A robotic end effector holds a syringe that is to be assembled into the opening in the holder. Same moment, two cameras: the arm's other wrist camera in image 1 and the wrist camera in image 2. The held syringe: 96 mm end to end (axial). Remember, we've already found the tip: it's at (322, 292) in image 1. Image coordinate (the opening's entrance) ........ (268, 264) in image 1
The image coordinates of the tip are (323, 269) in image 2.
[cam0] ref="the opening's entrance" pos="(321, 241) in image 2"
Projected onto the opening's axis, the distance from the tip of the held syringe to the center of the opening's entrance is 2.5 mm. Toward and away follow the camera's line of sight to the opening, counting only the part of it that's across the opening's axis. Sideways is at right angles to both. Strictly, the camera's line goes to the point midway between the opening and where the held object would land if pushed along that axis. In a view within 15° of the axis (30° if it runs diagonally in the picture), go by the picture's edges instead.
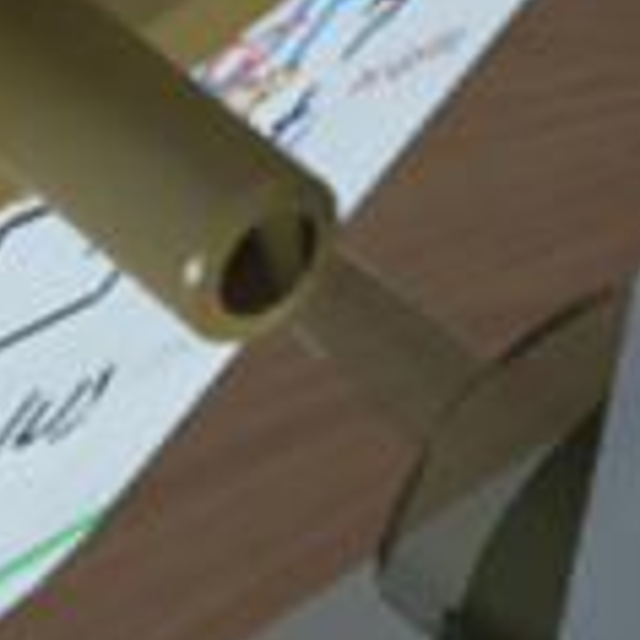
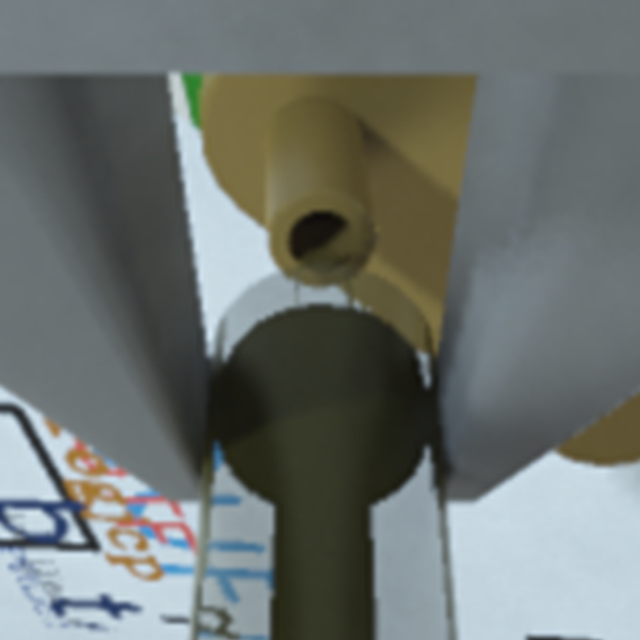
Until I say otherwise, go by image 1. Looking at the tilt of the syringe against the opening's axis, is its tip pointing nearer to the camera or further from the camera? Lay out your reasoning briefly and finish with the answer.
If it were straight, the syringe would be seen about 56° from end-on
It's seen about 62° from end-on
Its back end leans 62 - 56 = 6° further from the camera, so its tip points nearer to the camera
Answer: Nearer
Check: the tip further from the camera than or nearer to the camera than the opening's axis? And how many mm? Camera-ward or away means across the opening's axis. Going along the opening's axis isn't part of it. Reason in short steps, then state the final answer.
Image 1: tip at (322, 292), opening at (268, 264)
Image 2: tip at (323, 269), opening at (321, 241)
Let g be the gap along the axis, d the offset away from image 1's camera, and s the offset downward in image 1
s ≈ -0.6 mm
In image 1 it looks 2.8 mm out along the axis: 0.82 g + 0.58 d = 2.8
In image 2 it looks 2.4 mm out along the axis: 0.45 g + 0.8 d - 0.4 s = 2.4
Solving: g = 2.5 mm, d = 1.3 mm
Answer: 1.3 mm further
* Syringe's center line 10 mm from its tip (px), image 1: (472, 415)
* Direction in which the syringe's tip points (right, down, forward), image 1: [-0.73, -0.59, 0.35]
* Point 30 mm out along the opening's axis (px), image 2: (337, 427)
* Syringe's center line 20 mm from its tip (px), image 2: (323, 410)
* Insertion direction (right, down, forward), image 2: [-0.04, -0.56, 0.83]
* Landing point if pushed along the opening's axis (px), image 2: (322, 256)
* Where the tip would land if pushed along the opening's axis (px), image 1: (289, 265)
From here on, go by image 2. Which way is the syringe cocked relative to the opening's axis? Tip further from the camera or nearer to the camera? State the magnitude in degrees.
5° nearer
